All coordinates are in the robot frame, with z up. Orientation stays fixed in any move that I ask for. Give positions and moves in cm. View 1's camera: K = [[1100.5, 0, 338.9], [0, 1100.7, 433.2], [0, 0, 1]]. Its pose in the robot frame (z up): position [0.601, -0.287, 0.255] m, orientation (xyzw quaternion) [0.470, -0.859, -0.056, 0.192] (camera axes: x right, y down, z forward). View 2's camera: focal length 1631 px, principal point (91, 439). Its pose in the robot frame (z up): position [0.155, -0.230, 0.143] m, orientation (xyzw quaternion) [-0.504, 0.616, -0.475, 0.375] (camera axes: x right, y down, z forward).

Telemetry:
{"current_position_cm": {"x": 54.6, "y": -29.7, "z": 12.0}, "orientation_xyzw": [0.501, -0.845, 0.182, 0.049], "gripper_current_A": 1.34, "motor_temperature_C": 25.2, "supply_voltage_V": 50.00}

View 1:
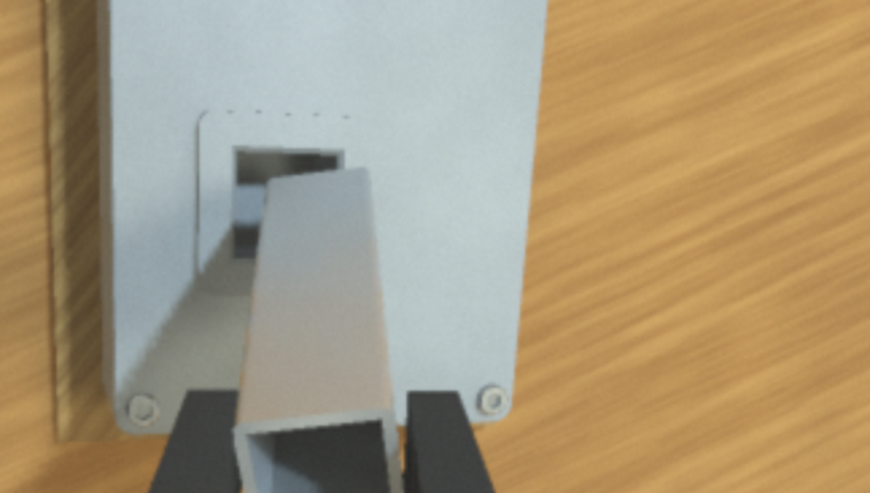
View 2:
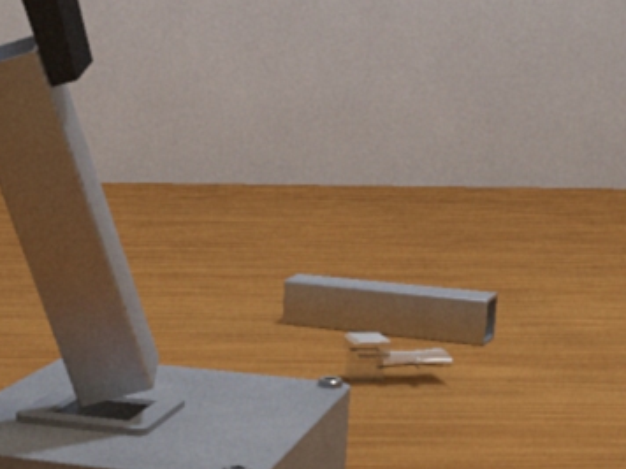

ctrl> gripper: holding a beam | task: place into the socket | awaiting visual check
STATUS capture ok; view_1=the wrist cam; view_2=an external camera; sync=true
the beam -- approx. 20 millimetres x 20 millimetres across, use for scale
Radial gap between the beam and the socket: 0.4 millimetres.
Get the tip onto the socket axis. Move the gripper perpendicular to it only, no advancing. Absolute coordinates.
{"x": 55.1, "y": -29.4, "z": 12.0}
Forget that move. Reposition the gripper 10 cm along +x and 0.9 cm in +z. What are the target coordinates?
{"x": 64.6, "y": -29.7, "z": 12.9}
